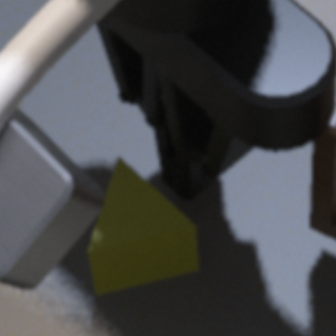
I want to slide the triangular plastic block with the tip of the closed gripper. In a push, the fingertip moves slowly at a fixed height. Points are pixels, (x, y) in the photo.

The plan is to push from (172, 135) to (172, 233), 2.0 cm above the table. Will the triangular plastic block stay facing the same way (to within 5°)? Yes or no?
No
